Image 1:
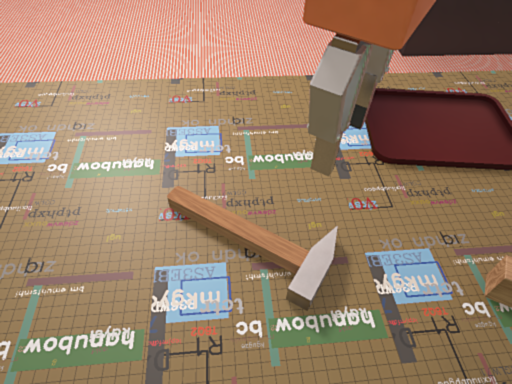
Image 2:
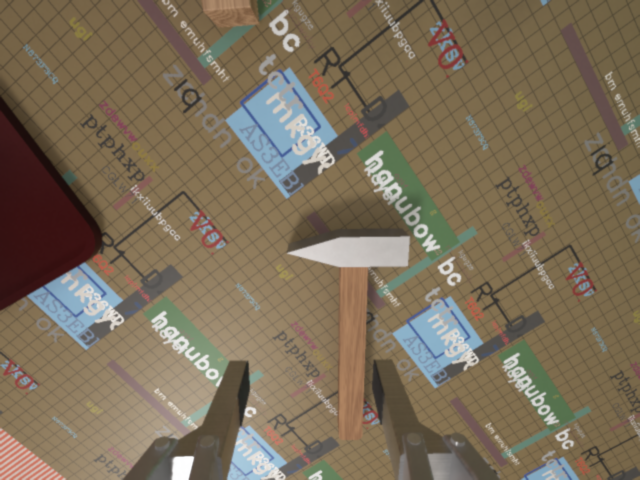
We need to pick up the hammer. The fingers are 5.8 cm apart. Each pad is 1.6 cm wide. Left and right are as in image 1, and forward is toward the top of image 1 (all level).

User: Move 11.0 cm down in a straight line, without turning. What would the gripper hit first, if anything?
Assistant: Nothing
